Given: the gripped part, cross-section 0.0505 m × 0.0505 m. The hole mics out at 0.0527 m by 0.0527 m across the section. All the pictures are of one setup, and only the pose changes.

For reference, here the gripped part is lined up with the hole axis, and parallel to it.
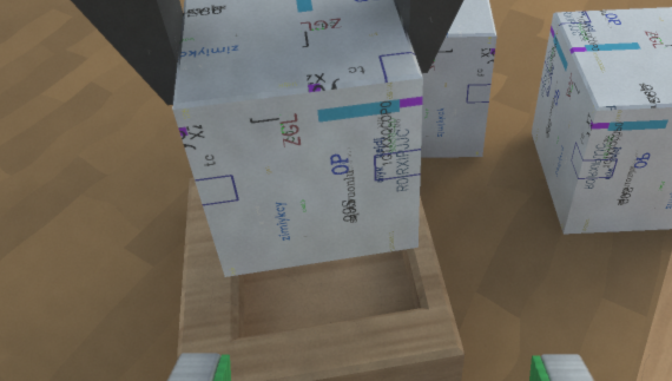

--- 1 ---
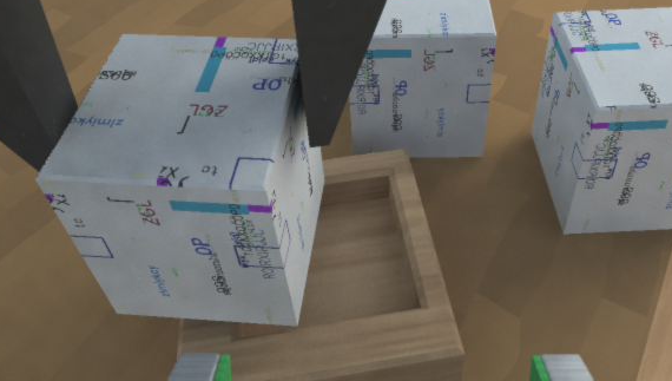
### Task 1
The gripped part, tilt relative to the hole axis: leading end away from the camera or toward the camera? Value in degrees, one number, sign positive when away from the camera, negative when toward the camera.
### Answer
+2

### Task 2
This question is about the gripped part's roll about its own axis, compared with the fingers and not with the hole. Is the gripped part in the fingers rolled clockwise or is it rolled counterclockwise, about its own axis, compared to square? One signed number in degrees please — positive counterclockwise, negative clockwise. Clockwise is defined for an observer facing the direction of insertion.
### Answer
-14

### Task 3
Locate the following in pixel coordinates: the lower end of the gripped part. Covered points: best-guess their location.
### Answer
(229, 242)

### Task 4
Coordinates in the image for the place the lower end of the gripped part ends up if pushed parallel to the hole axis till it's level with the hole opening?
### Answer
(234, 259)

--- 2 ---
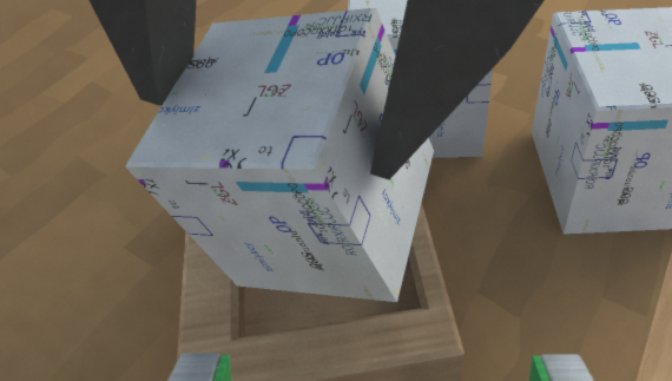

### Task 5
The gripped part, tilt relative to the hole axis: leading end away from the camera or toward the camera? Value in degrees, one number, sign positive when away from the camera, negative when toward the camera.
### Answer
+1

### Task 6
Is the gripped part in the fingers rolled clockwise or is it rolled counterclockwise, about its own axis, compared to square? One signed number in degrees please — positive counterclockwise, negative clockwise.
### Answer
+3

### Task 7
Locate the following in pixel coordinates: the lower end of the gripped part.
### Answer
(339, 217)

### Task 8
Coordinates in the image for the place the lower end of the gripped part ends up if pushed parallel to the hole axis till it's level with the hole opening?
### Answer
(341, 242)

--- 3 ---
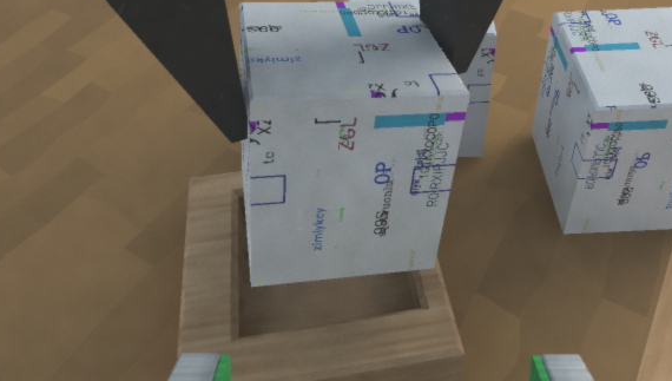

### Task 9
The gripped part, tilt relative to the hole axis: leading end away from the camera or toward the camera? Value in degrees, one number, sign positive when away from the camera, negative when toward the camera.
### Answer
-8

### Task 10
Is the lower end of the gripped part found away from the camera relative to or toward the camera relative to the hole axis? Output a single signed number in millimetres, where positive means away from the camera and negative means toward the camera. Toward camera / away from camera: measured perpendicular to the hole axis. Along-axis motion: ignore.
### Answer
0

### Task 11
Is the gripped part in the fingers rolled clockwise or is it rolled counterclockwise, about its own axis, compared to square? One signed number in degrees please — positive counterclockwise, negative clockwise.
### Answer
-11

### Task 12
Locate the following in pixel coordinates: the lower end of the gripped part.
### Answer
(330, 215)

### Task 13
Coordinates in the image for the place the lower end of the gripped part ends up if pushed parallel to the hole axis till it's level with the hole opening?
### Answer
(333, 241)

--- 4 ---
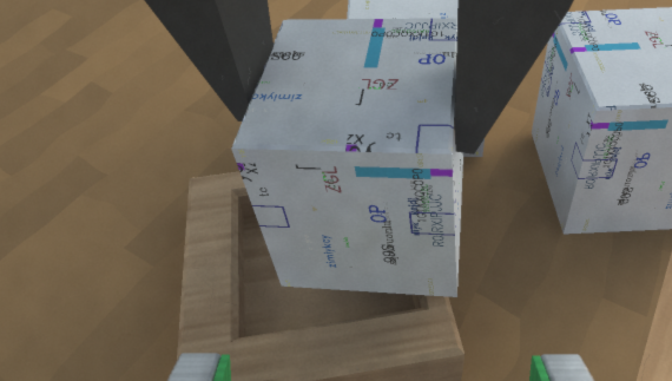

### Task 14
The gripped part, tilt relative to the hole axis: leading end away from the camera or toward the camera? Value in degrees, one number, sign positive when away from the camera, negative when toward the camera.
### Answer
0

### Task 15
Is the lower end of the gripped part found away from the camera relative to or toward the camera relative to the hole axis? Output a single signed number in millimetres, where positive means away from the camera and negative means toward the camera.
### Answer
+2

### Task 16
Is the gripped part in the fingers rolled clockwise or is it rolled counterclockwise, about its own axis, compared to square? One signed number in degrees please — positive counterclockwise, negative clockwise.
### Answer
+6

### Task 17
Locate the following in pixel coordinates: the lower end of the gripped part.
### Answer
(378, 221)

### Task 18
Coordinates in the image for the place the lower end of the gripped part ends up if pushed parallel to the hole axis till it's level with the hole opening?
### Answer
(379, 234)
